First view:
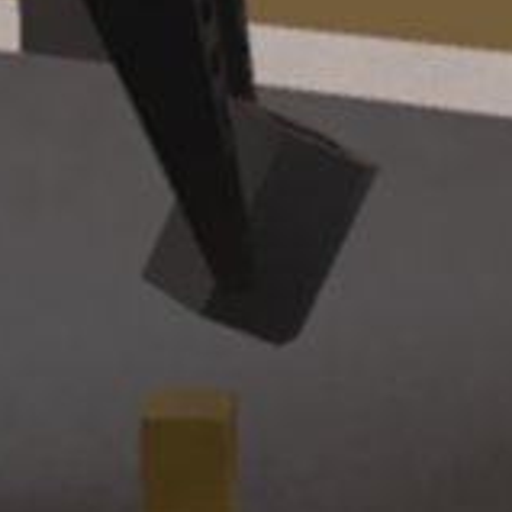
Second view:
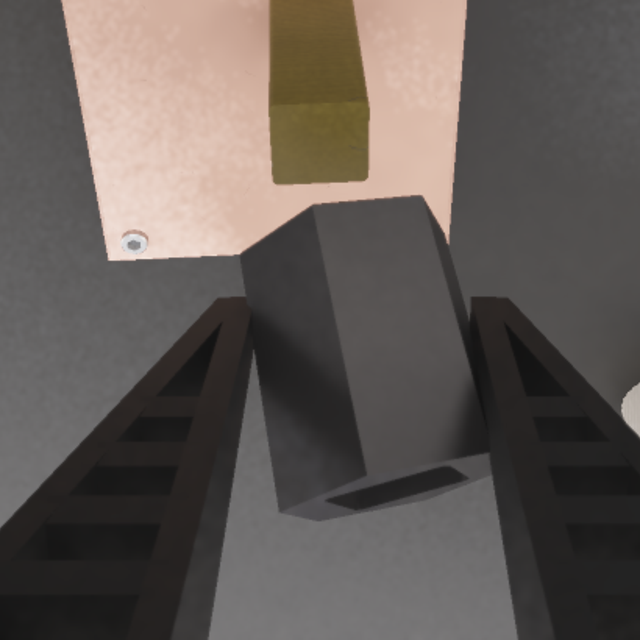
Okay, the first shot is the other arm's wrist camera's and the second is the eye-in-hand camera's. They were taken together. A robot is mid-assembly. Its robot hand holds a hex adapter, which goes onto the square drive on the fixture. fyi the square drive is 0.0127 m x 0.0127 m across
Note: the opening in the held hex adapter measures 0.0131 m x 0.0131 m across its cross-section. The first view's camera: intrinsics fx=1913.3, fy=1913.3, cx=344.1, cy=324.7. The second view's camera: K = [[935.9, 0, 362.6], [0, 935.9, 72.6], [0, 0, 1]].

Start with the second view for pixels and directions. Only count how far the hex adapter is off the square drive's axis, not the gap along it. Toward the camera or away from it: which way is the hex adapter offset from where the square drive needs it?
Away
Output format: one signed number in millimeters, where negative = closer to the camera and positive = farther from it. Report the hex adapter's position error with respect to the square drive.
4.6
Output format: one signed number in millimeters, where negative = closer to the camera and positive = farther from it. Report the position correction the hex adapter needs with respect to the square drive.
-4.6
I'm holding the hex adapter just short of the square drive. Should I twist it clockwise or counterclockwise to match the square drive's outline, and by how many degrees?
Clockwise, 20 degrees.
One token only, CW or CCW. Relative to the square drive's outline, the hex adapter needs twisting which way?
CW
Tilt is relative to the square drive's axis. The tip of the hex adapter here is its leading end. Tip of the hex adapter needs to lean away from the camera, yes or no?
Yes
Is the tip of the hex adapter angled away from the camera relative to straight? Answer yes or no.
no
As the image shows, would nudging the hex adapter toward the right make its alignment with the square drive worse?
Yes
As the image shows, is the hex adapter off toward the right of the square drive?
Yes
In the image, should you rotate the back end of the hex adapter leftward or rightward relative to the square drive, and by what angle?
Leftward, 7°
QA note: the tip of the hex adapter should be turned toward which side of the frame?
Right
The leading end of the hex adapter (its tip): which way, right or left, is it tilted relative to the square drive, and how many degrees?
Left, 7°
